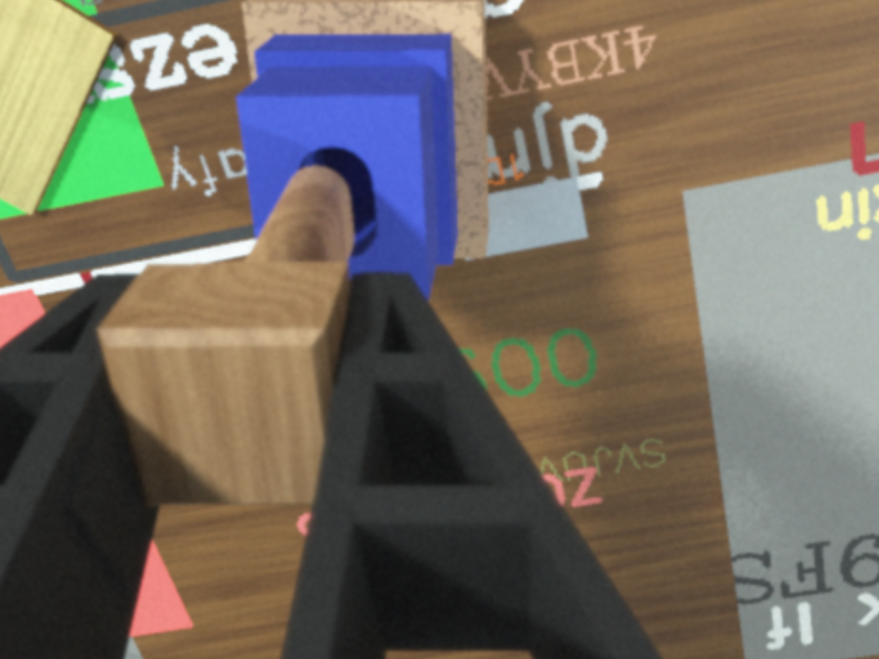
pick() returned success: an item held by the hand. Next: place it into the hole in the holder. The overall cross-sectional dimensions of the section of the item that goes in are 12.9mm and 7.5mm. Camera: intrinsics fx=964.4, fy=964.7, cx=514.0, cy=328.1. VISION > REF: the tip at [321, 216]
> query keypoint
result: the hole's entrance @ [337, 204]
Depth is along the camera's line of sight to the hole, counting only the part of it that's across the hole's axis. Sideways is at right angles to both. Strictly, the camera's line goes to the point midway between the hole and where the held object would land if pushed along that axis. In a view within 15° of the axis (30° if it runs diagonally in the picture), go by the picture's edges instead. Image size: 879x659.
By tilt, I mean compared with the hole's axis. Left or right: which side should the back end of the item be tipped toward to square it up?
Left
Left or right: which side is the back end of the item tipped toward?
Right
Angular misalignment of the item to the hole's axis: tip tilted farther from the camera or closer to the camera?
closer
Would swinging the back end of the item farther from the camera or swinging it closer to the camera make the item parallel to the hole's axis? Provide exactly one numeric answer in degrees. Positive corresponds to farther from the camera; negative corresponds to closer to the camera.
-2.8
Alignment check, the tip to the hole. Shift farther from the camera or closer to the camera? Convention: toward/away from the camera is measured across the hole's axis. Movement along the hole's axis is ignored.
closer
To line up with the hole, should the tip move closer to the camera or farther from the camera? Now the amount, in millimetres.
0.7 mm closer
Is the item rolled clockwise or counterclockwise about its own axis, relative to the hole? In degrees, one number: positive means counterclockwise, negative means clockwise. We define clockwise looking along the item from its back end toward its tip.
0.2
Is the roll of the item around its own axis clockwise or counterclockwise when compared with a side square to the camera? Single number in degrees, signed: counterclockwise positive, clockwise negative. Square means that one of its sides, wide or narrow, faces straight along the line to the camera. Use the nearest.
27.7
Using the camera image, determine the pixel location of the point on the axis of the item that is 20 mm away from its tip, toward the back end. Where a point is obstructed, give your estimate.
[286, 293]
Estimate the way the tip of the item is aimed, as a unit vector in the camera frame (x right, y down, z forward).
[0.01, -0.50, 0.86]
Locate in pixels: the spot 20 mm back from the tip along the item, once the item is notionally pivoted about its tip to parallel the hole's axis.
[284, 283]
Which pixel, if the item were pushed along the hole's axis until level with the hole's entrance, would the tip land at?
[327, 204]
